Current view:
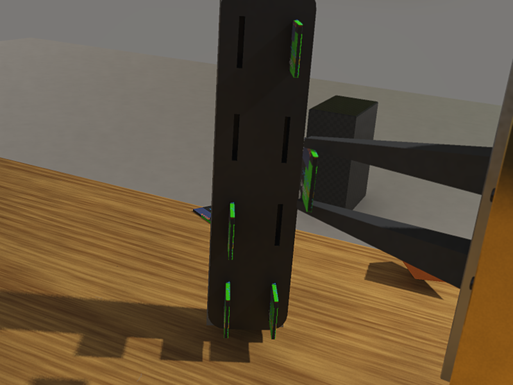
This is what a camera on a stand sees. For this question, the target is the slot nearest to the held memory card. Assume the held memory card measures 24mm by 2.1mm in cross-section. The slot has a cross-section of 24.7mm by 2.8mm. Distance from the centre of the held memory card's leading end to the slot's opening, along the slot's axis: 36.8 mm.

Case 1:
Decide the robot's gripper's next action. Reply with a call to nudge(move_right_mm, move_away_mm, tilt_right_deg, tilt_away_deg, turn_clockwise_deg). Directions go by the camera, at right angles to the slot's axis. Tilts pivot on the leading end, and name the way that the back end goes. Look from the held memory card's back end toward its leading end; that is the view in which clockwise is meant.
nudge(-4.6, -1.8, 0, 2, -1)
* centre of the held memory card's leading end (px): [304, 162]
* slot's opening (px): [285, 140]
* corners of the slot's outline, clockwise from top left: [285, 116], [290, 116], [286, 163], [281, 162]
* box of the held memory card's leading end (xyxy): [298, 137, 309, 187]
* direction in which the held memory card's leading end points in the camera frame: [-0.04, -0.32, 0.95]
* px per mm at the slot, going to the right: 2.0
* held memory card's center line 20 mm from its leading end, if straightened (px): [309, 177]
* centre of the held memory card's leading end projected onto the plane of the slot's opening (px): [295, 140]
